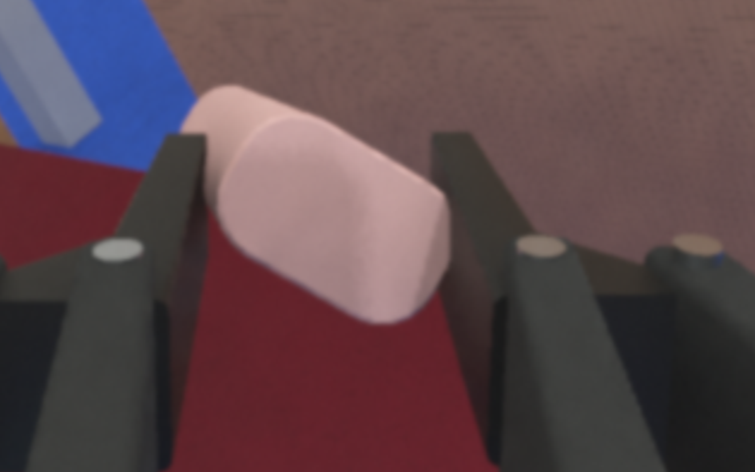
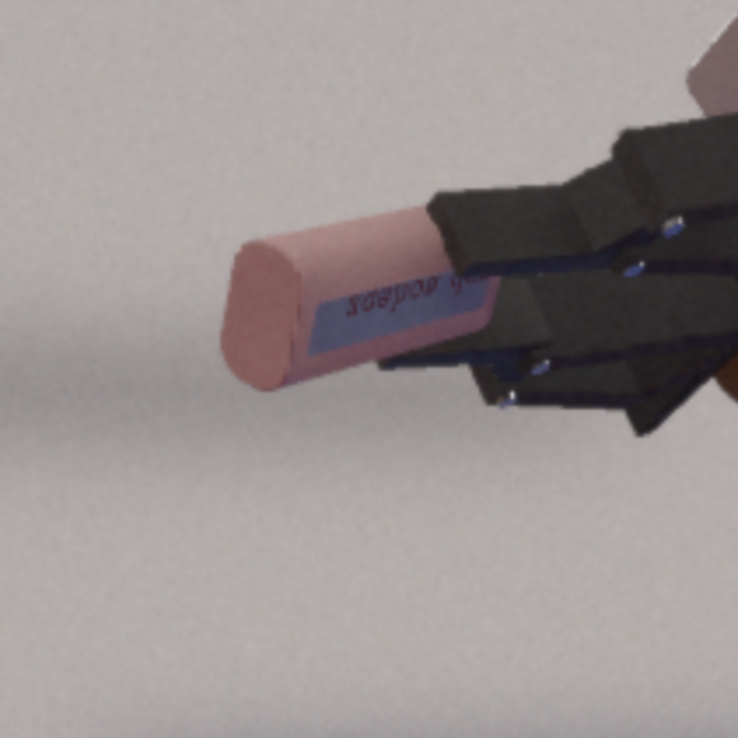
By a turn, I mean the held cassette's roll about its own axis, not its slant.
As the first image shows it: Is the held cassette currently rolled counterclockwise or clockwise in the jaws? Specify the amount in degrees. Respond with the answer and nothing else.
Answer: 31 degrees clockwise
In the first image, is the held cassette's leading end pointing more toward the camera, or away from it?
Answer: Away
